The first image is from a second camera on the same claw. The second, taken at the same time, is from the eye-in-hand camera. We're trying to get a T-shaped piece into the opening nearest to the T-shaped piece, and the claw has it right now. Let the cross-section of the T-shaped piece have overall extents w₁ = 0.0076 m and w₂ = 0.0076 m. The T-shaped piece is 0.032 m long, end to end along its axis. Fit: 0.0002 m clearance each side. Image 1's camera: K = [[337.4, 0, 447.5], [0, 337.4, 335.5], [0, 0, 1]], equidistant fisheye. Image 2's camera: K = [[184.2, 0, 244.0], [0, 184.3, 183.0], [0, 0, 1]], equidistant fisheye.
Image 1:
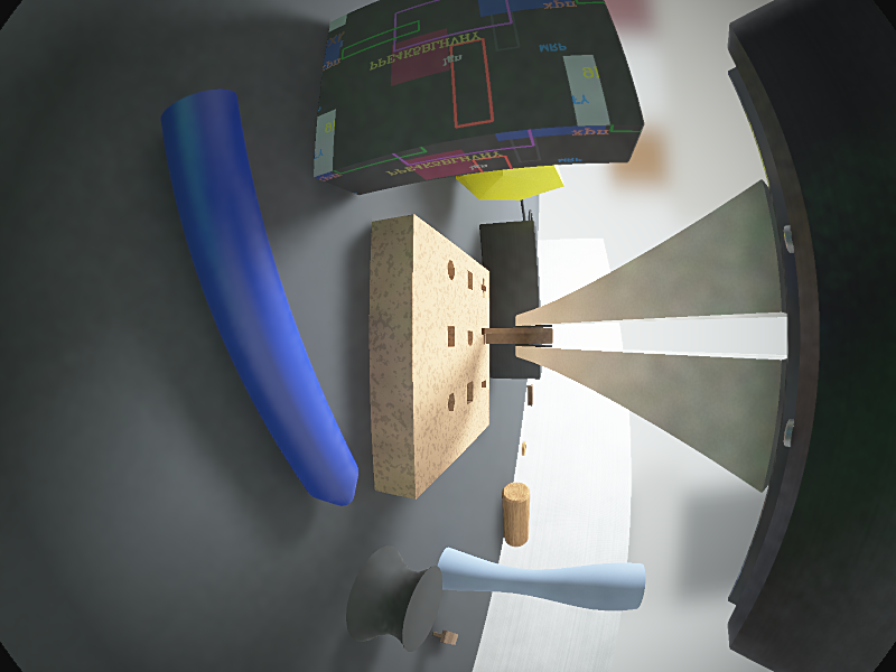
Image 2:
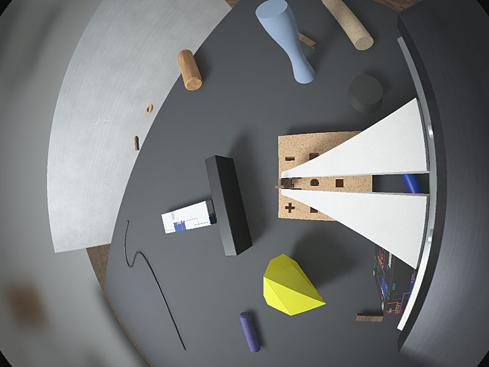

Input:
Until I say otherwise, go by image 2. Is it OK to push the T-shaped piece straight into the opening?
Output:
Yes. It's lined up and straight, so slide it straight in.
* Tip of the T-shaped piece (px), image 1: [486, 336]
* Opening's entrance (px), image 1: [484, 336]
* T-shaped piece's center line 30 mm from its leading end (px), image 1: [548, 335]
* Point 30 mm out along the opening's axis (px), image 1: [546, 336]
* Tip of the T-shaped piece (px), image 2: [289, 183]
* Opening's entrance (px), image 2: [290, 183]
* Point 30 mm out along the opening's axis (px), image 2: [280, 183]
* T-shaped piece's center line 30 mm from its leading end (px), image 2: [280, 183]
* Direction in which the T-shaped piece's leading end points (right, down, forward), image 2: [0.48, 0.00, 0.87]
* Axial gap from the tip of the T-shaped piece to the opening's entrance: 1 mm
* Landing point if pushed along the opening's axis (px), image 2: [290, 183]
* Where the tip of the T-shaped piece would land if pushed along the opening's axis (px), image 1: [483, 336]
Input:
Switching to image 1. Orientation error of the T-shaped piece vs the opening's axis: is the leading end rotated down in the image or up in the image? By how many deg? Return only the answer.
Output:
0°
